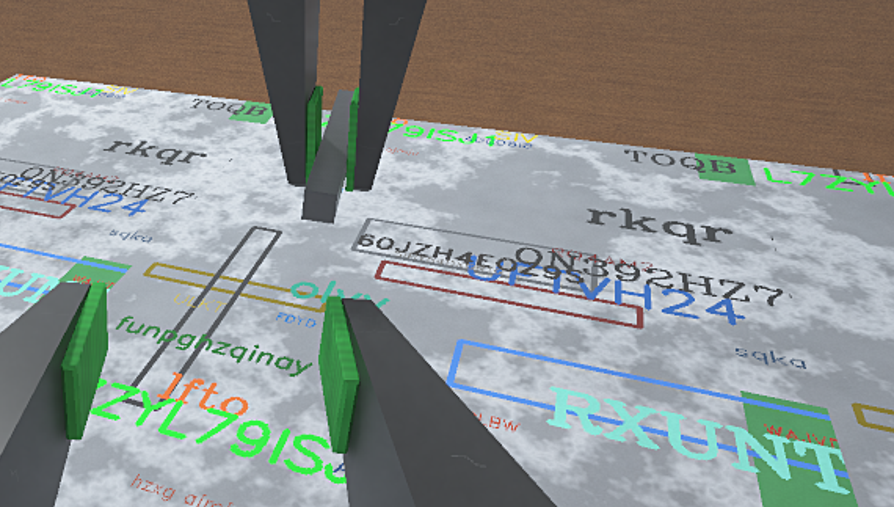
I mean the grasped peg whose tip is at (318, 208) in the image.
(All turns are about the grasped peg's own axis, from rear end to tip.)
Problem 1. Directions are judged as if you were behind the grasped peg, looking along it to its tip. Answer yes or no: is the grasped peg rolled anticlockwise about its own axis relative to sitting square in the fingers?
yes
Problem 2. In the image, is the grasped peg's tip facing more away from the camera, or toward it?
toward
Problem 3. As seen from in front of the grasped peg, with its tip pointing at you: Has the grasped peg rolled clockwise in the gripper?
yes
